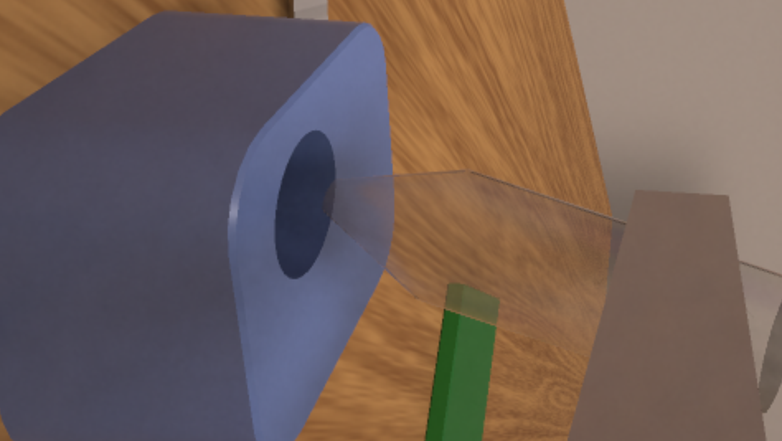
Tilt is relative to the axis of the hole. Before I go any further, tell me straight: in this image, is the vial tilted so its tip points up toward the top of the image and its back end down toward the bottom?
Yes
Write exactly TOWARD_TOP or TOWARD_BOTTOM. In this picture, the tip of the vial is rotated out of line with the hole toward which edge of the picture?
TOWARD_TOP
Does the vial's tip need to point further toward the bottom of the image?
Yes
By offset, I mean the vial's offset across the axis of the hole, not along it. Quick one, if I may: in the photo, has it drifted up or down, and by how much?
Up, 1 mm
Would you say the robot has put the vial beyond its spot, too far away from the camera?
No
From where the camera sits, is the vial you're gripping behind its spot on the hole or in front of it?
In front
